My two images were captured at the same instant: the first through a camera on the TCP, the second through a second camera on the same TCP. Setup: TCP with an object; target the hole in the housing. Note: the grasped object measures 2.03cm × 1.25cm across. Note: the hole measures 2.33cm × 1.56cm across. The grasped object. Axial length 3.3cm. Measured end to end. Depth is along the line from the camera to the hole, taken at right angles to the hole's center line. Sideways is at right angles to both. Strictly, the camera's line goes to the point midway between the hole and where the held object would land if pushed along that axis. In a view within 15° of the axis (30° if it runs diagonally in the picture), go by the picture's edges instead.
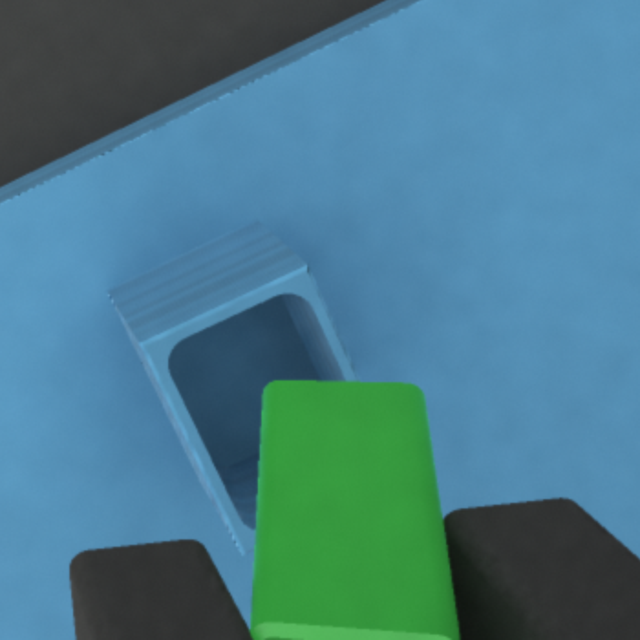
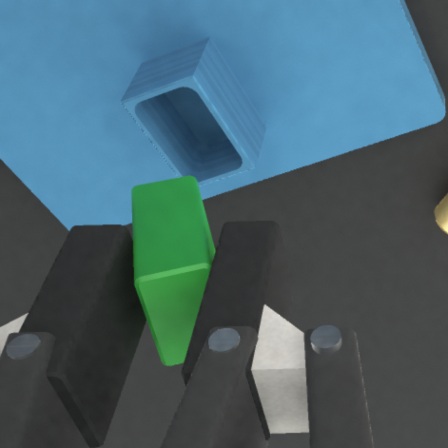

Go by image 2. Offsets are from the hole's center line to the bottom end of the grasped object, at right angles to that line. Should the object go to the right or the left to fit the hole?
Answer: It should go to the left.
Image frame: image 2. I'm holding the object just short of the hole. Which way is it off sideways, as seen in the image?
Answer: Right.
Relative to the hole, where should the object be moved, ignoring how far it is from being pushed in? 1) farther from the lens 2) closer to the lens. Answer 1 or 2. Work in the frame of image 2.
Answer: 2
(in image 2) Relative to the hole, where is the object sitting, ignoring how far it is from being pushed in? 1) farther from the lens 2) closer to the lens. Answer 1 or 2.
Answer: 1
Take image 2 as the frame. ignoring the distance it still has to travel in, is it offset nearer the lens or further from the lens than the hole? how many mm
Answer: further from the lens, 3 mm
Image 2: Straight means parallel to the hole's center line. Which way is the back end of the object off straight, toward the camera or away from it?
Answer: Toward the camera, by 15°.
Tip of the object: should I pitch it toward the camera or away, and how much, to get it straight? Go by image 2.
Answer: Toward, 15°
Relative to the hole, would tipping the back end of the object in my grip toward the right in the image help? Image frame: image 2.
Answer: No
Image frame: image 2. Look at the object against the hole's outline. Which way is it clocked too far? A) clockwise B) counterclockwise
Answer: A
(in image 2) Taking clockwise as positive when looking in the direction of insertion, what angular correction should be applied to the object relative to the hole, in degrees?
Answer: -20°
